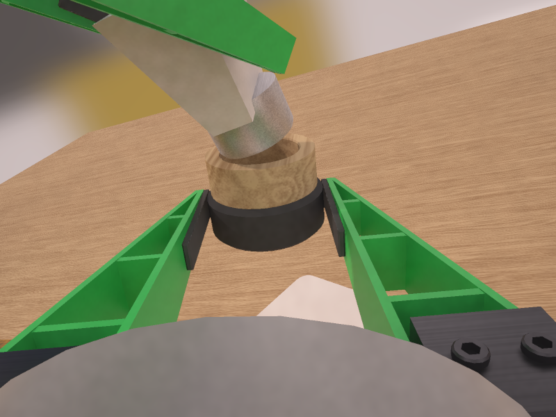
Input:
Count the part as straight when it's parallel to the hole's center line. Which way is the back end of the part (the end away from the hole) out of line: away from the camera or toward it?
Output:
Toward it
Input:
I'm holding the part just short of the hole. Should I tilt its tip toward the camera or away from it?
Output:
Toward the camera.
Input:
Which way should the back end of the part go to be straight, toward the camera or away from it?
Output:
Away from the camera, by 6°.
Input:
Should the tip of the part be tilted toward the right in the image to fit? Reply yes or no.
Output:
no
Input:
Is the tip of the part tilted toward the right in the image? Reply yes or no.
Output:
yes
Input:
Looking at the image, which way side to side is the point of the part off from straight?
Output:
Right
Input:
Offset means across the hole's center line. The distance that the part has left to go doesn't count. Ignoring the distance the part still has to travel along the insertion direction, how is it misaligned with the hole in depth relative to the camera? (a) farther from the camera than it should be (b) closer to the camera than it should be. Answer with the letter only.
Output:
b
